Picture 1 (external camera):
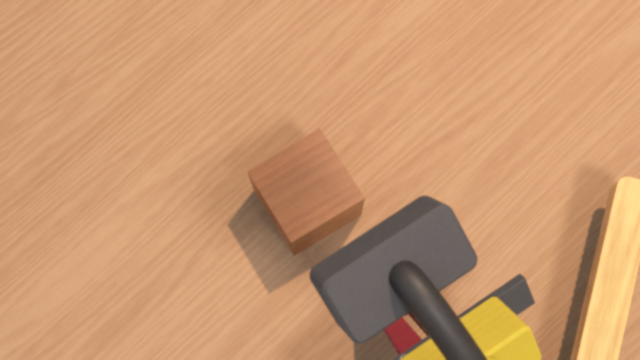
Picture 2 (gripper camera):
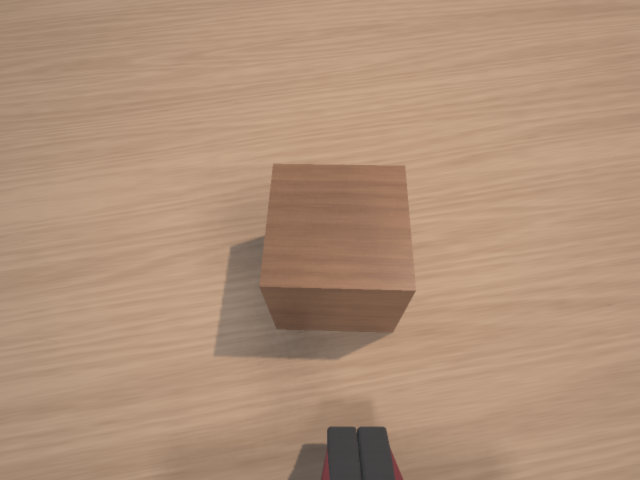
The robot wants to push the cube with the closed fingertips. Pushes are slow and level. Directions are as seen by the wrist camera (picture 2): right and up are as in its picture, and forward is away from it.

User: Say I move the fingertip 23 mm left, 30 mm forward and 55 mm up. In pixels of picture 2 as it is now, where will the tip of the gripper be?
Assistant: [294, 270]

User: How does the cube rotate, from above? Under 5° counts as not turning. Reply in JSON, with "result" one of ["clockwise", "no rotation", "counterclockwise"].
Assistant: {"result": "clockwise"}
